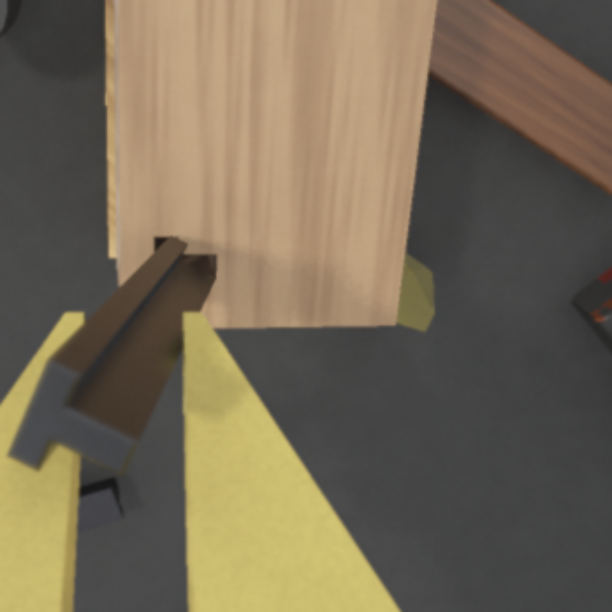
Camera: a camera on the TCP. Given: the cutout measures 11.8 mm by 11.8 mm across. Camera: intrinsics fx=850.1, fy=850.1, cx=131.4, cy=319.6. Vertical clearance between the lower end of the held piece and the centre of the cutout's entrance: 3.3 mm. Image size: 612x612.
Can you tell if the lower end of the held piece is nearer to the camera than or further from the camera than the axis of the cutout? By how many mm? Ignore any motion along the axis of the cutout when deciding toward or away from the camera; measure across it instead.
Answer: 0 mm
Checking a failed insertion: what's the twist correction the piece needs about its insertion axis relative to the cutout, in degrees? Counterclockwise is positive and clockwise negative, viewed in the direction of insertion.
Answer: 23°
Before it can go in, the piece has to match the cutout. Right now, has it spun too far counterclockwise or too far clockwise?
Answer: clockwise
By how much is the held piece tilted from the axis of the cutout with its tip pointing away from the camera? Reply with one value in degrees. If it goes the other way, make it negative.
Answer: 12
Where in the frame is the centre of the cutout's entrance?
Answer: (185, 266)
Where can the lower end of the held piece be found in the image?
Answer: (185, 274)
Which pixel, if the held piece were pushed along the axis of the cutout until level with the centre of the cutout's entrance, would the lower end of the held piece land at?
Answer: (184, 268)
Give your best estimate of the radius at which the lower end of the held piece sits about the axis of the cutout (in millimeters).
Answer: 0 mm
